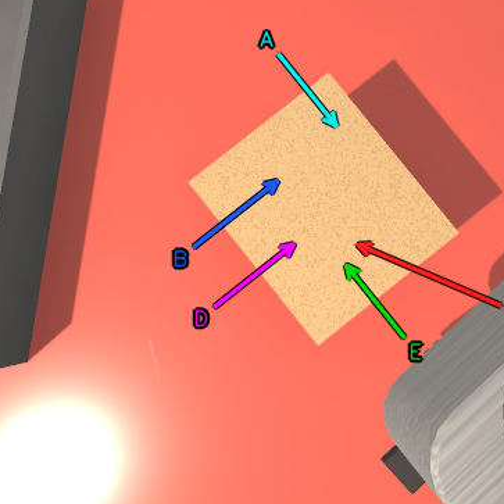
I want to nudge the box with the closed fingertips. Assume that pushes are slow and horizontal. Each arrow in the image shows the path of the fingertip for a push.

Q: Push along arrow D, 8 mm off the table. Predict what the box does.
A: It slides along with almost no turn.
